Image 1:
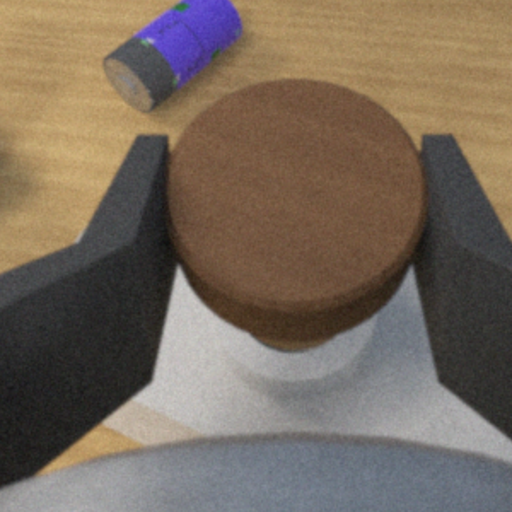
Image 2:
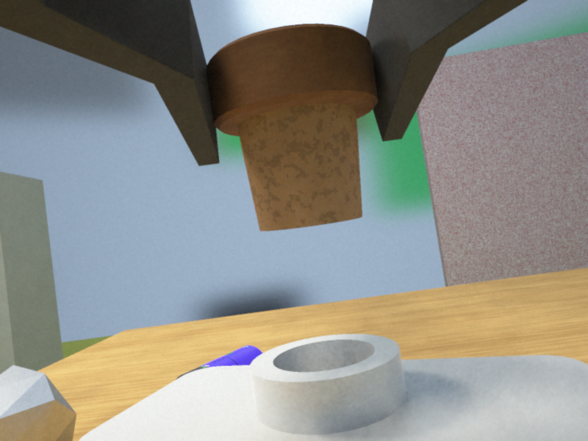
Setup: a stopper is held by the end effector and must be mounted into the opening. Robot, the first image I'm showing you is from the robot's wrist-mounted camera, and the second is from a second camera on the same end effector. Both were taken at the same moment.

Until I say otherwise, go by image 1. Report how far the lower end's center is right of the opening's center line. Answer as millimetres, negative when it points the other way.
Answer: 0
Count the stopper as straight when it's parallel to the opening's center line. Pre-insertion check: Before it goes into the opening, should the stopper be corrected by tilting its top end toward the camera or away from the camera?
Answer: Its top end should be tilted 5° away from the camera.
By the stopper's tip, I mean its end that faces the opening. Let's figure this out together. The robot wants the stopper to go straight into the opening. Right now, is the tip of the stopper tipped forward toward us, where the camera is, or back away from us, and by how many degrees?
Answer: Back away from us, 5 degrees.
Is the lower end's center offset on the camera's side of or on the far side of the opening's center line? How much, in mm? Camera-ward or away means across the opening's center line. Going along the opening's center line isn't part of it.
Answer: 14 mm to the camera's side
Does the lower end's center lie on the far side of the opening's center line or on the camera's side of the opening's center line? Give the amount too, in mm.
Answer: 14 mm to the camera's side
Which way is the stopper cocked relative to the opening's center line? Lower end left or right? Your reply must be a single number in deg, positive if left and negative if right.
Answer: 0
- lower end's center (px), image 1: [294, 284]
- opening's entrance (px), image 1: [293, 296]
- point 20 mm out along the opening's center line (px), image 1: [293, 253]
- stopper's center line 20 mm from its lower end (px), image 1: [295, 235]
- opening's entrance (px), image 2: [323, 354]
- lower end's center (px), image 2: [310, 223]
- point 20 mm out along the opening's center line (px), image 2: [312, 277]
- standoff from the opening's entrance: 34 mm
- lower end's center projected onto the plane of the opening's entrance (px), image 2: [332, 370]
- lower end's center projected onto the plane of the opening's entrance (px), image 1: [294, 357]
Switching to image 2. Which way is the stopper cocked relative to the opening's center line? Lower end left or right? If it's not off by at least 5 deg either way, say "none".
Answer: none
